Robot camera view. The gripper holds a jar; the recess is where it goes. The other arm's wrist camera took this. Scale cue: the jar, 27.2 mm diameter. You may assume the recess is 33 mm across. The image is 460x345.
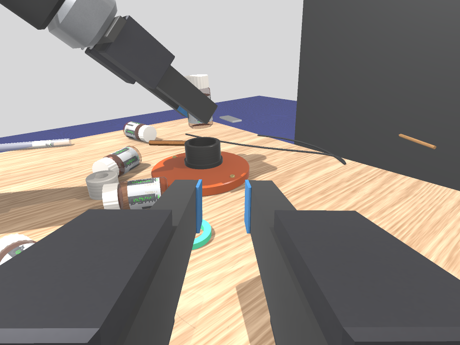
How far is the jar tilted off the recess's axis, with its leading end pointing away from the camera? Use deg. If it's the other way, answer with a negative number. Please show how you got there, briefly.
If it were straight, the jar would be seen about 76° from end-on
It's seen about 75° from end-on
Its back end leans 76 - 75 = 1° toward the camera, so its leading end points away from the camera
Final answer: 1
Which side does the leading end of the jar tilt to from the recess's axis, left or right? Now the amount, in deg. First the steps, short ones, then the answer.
Leading end at (201, 126)
50 mm back along its center line: (196, 79)
If it were straight, that would be at (197, 79)
The difference has a component of 1.9 px left
At about 0.96 px/mm, that's 1.9 / 0.96 = 2.0 mm
Its back end leans asin(2.0 / 50) = 2° that way, so its leading end points right
Final answer: Right, 2 degrees
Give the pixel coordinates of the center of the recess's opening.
(202, 141)
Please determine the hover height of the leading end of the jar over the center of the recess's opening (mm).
18.0 mm
